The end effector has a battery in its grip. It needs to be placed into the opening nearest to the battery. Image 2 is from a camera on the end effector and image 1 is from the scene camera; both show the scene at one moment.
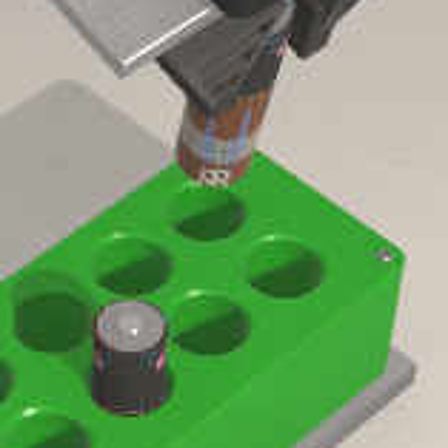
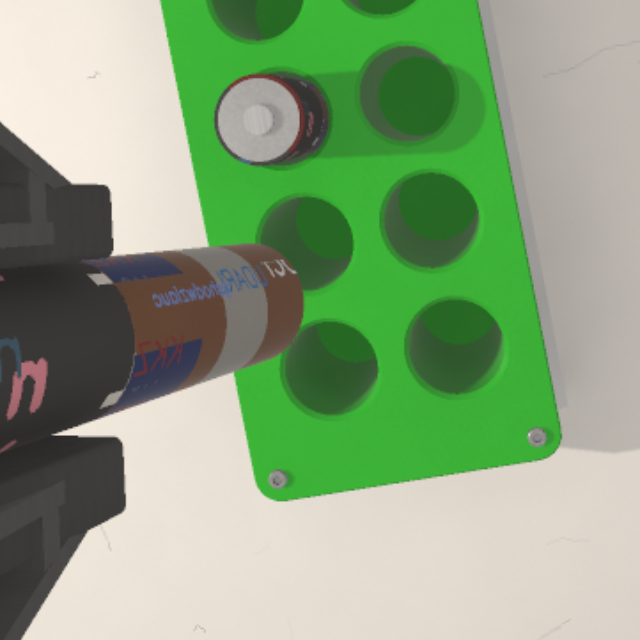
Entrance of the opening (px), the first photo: [207, 322]
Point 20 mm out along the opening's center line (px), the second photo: [288, 259]
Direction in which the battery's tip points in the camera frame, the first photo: [-0.06, 0.41, 0.91]
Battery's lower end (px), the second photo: [252, 302]
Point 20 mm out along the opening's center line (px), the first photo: [211, 270]
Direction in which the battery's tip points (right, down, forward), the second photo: [0.36, 0.07, 0.93]
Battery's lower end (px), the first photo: [213, 153]
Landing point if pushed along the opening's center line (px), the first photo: [202, 316]

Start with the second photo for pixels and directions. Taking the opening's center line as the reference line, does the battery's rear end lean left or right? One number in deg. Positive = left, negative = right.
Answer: 16

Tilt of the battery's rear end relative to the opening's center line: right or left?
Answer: Left
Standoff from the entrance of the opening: 59.6 mm
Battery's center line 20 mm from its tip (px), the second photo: [178, 318]
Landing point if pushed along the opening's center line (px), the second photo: [316, 244]
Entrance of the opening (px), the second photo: [306, 244]
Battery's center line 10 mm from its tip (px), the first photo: [218, 132]

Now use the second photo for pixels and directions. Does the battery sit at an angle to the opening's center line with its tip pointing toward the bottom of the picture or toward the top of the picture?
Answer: Down
